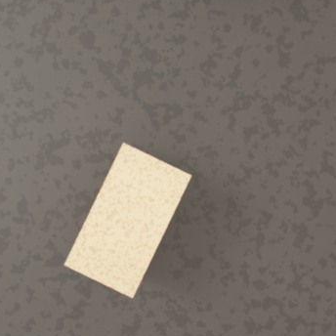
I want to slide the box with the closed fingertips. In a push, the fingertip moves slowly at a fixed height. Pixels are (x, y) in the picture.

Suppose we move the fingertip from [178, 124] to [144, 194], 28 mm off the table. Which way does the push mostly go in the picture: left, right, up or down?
down

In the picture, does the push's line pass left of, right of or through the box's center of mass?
Through it

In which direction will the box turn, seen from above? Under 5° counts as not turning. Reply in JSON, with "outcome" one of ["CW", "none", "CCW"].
{"outcome": "none"}
